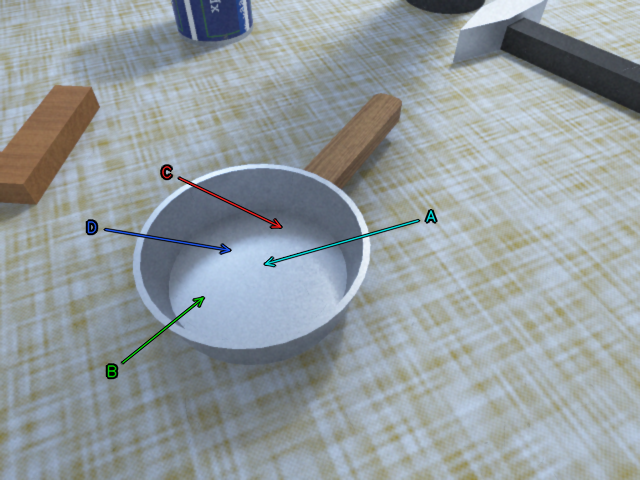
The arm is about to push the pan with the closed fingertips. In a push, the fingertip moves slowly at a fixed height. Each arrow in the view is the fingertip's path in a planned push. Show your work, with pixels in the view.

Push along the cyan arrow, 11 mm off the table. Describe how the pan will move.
Center of mass: (267, 254)
Path: (418, 220) to (265, 263)
Looking along the push, its line passes 6 mm left of the center of mass.
Pushing on the left turns it clockwise.
Answer: It slides, and turns clockwise by about 10° (seen from above).
